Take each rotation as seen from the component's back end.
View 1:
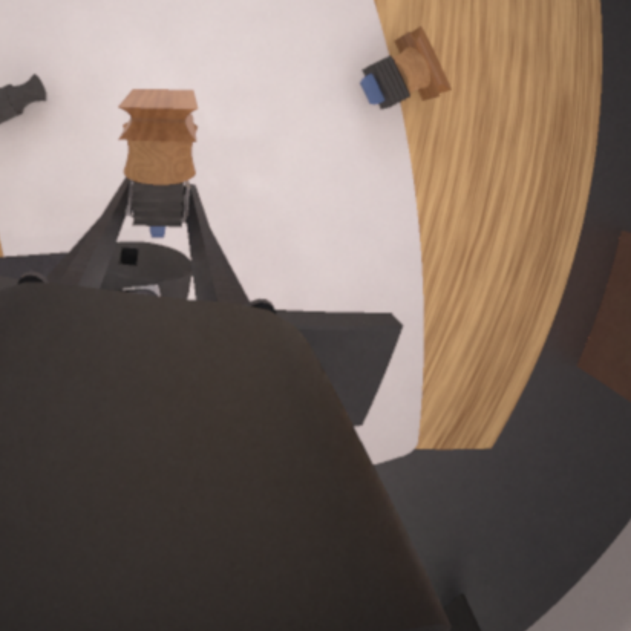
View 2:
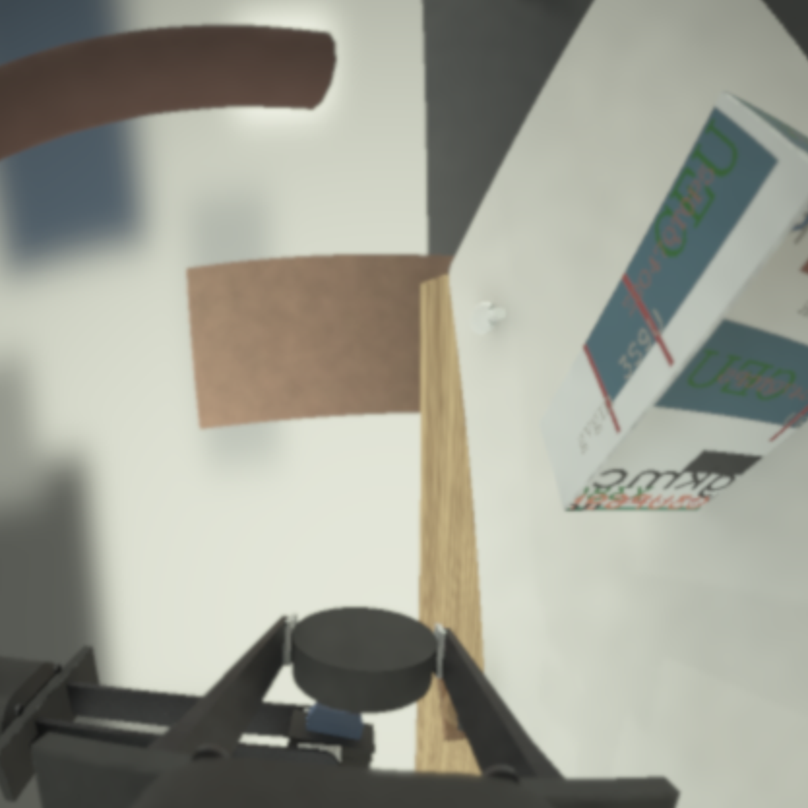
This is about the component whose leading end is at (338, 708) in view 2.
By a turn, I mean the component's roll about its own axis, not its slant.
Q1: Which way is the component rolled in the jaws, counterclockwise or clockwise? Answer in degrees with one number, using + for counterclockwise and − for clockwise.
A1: 0

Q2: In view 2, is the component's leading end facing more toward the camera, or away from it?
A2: Toward
